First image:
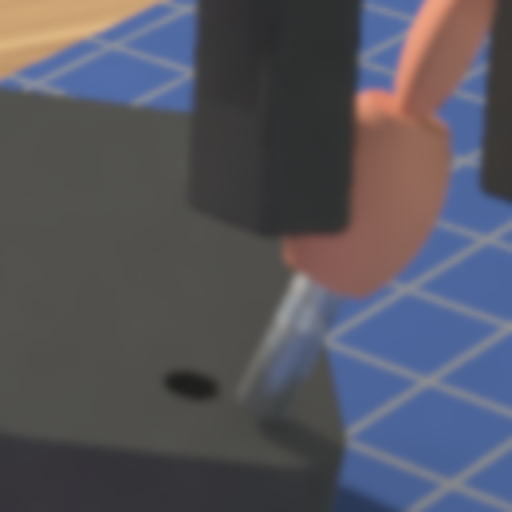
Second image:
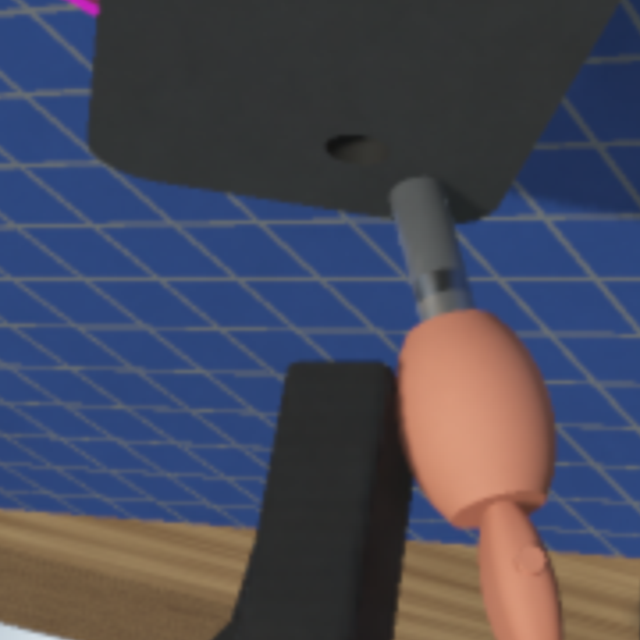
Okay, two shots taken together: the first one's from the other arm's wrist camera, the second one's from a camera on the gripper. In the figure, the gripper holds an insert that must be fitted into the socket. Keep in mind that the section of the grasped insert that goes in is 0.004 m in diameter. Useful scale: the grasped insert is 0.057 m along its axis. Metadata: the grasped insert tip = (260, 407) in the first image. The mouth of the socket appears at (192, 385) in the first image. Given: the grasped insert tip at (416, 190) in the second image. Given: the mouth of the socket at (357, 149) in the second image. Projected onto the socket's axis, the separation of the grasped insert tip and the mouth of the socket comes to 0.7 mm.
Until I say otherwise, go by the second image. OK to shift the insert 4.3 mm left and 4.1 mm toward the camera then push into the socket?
Not yet. Tilt the insert's rear end 16° left and 4° away from the camera, pivoting on its leading end. Then make that move, and slide it straight in.
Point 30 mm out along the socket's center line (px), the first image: (265, 21)
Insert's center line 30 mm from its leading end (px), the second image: (516, 575)
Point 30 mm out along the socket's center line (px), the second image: (325, 565)
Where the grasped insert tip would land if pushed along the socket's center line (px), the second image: (416, 181)
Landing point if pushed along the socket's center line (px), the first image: (259, 415)
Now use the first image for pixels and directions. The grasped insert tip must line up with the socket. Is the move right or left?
Left
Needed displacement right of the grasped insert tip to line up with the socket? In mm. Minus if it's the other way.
-5.4
